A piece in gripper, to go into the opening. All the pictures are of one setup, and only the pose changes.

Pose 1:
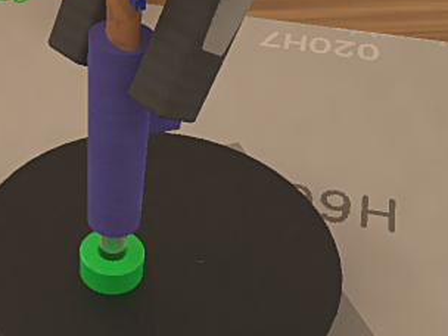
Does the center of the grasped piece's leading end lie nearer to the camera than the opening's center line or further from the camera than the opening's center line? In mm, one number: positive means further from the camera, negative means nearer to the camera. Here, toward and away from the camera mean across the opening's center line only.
0.0

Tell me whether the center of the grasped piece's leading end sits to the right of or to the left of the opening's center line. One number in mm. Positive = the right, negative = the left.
0.0
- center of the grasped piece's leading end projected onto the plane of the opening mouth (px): (112, 250)
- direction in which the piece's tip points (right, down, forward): [-0.09, 0.61, 0.78]

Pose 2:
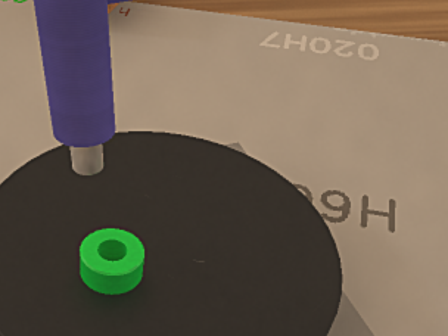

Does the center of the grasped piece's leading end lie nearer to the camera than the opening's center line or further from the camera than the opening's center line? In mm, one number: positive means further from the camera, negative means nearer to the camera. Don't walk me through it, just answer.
-3.4

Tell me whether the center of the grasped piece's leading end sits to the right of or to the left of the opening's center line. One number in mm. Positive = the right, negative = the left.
-5.4
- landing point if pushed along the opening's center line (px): (87, 260)
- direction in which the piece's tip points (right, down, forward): [0.01, 0.68, 0.73]

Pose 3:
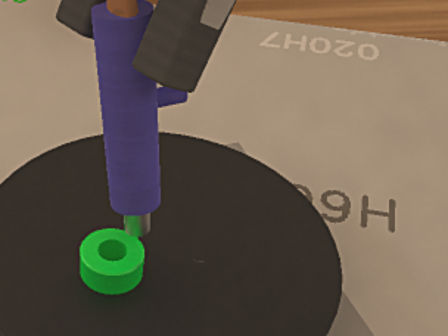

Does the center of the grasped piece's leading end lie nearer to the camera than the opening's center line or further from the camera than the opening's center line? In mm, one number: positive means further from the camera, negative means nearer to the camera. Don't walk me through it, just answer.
+6.5

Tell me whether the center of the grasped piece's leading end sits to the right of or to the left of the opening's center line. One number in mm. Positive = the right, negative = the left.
+5.3
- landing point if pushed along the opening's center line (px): (137, 231)
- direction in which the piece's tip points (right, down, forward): [0.03, 0.72, 0.69]

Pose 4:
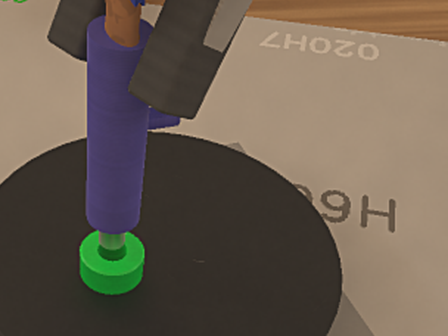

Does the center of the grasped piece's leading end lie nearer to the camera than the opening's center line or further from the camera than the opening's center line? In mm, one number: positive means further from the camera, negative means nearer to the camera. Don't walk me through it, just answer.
+0.2

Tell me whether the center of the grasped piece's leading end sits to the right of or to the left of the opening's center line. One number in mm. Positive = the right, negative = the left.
-0.2
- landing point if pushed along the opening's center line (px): (111, 249)
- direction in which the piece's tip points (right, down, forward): [-0.09, 0.61, 0.79]

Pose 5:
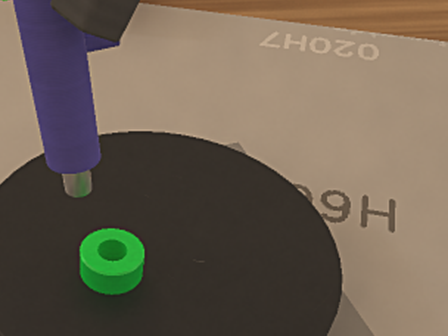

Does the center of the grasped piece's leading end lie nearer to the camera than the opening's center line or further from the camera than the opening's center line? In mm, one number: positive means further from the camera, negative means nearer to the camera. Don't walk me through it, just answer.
+6.0

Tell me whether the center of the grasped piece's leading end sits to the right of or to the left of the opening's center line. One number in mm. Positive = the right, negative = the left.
-7.5
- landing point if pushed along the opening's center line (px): (79, 230)
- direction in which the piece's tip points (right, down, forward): [0.05, 0.69, 0.73]

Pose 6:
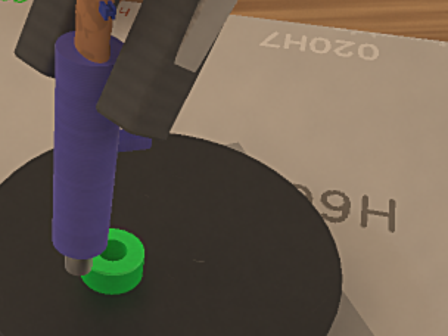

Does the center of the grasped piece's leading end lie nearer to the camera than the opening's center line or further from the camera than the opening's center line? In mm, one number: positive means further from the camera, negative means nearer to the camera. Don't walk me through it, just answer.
-7.8

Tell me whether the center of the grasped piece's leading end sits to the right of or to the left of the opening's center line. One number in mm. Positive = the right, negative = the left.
-7.3
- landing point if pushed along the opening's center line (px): (78, 275)
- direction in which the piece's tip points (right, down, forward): [-0.14, 0.64, 0.75]

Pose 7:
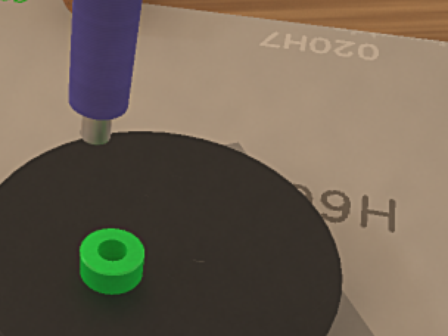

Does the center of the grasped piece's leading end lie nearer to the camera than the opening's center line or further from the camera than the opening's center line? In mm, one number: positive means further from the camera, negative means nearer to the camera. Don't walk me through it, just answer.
+5.0

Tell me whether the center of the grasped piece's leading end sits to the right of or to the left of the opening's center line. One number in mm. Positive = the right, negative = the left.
-4.3
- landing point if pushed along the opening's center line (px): (94, 233)
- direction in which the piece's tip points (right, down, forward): [-0.15, 0.60, 0.78]

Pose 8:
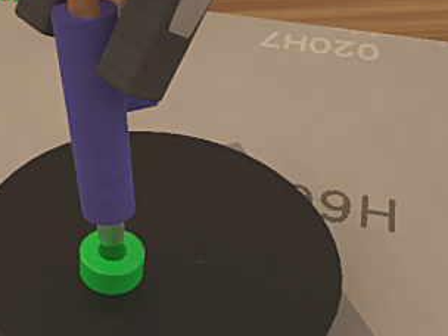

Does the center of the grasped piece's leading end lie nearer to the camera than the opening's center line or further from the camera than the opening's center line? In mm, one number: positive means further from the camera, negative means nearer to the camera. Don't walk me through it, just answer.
+0.3

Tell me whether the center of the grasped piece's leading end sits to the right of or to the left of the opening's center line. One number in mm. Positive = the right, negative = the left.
-0.1
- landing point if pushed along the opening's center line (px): (111, 249)
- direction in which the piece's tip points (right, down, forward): [0.05, 0.71, 0.70]
